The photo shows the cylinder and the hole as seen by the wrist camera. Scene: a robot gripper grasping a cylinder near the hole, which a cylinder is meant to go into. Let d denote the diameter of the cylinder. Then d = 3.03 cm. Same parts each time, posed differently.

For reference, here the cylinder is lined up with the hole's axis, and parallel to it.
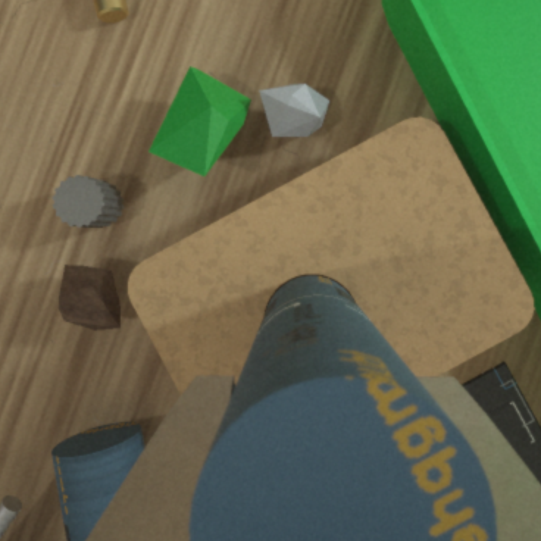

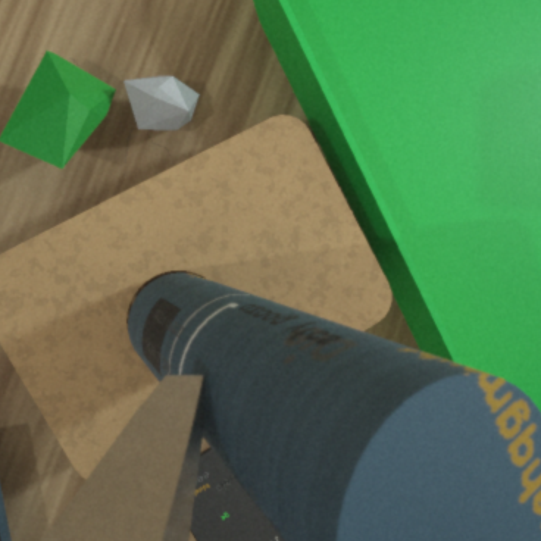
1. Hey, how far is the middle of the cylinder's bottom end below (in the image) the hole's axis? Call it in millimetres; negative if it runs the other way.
-0.2
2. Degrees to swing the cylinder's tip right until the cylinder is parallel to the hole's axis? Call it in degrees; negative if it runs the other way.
+14
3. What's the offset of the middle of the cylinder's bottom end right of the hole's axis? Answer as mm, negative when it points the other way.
+0.3
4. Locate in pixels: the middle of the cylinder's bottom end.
(178, 321)
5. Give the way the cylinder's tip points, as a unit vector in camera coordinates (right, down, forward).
[-0.43, -0.01, 0.90]
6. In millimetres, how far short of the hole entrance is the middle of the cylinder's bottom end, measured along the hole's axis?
Hard to tell when looking along the axis: roughly 0 to 9 mm. A look from the side would help.

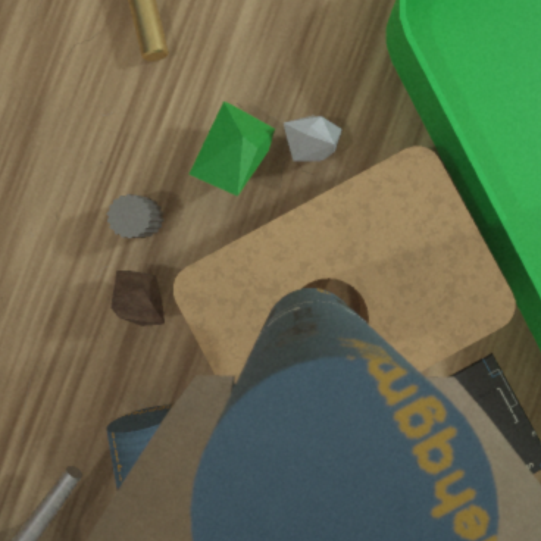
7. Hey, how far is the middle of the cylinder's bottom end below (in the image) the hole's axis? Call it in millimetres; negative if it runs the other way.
-0.3
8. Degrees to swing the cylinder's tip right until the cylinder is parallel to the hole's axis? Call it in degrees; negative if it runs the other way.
0
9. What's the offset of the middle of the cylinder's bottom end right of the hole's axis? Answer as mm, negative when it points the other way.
-7.6
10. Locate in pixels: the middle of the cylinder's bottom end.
(310, 334)
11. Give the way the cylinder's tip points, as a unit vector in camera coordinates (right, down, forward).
[0.00, 0.06, 1.00]
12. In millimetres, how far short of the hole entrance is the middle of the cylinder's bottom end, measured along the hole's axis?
Hard to tell when looking along the axis: roughly 15 to 38 mm. A look from the side would help.

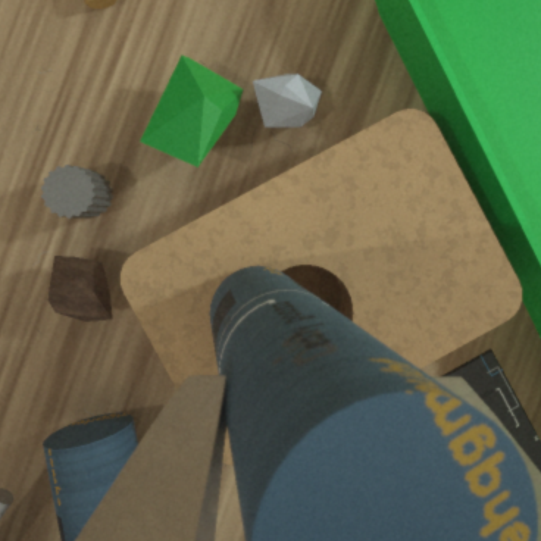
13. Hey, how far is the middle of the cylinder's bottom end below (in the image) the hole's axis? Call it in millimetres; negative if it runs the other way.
-0.5
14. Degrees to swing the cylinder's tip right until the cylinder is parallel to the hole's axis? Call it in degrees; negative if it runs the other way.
+9
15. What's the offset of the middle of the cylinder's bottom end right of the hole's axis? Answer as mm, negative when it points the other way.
-15.7
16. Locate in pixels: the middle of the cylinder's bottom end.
(257, 312)
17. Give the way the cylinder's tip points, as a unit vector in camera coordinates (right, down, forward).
[-0.19, -0.03, 0.98]
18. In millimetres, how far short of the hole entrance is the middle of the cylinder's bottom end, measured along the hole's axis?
Hard to tell when looking along the axis: roughly 0 to 6 mm. A look from the side would help.

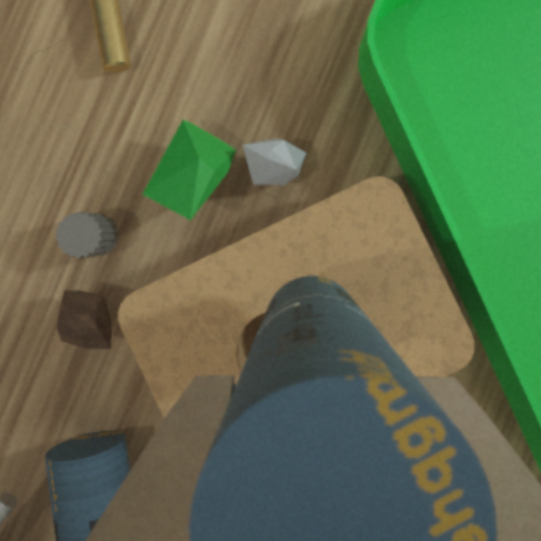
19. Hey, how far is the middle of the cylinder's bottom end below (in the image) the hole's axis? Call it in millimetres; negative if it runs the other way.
-15.3
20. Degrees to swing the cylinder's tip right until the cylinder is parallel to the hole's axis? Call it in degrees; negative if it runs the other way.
0
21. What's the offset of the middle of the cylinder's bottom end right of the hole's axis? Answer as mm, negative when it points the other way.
+11.6
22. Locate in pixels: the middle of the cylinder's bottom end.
(311, 322)
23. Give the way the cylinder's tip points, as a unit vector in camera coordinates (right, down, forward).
[0.00, 0.01, 1.00]
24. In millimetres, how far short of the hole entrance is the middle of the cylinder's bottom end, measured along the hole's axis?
Hard to tell when looking along the axis: roughly 7 to 28 mm. A look from the side would help.

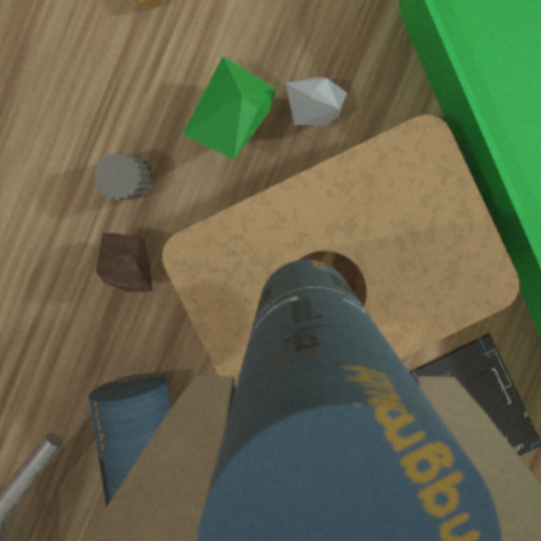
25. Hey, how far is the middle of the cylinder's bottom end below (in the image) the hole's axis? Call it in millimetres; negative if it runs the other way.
-0.1
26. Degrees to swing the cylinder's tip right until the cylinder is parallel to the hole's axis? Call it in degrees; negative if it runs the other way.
0
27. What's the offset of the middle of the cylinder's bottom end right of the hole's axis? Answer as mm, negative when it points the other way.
-7.8
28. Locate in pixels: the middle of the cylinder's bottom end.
(305, 305)
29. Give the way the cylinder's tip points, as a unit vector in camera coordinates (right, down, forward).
[-0.02, -0.05, 1.00]
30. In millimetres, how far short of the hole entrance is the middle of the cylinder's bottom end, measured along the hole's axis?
Hard to tell when looking along the axis: roughly 6 to 28 mm. A look from the side would help.

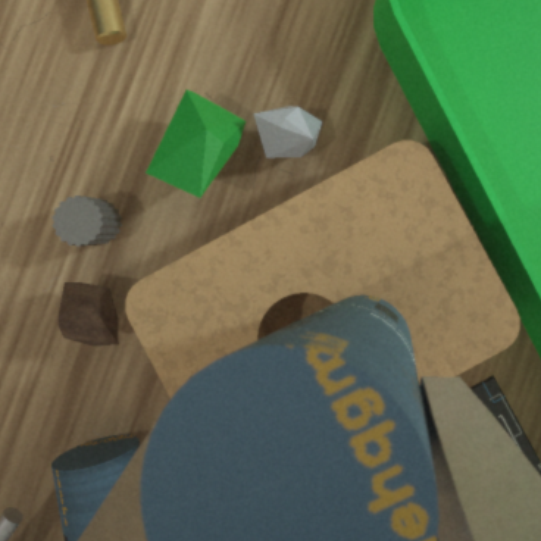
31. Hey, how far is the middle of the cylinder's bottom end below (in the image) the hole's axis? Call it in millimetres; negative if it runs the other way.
-0.6
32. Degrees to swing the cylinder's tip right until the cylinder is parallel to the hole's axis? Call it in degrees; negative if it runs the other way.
-10
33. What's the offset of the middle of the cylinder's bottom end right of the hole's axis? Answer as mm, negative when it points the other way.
+18.9
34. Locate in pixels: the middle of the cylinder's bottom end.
(363, 342)
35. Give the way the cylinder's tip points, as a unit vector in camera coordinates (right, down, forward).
[0.18, 0.08, 0.98]
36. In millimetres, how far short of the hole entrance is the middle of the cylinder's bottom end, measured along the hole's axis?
Hard to tell when looking along the axis: roughly 0 to 11 mm. A look from the side would help.
